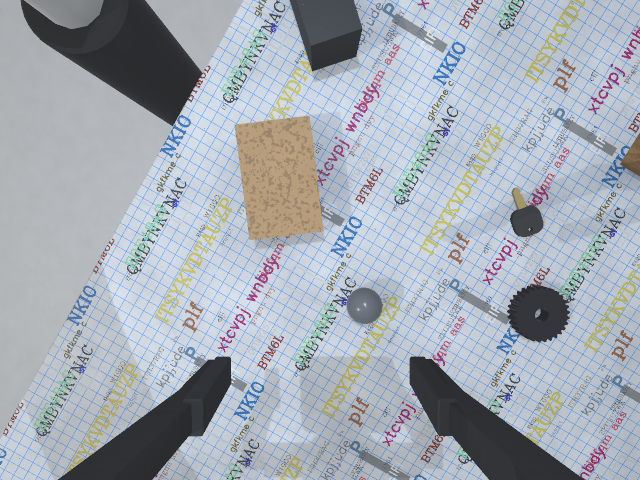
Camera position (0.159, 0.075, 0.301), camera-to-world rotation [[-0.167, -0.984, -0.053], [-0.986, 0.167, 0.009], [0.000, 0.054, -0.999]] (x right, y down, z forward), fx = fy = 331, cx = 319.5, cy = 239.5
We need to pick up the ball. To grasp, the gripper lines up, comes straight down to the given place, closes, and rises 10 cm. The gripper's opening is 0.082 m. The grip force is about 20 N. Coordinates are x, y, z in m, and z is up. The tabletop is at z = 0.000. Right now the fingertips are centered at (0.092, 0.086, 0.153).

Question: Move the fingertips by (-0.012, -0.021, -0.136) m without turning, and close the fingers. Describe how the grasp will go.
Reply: It's held firmly, and lifts cleanly.
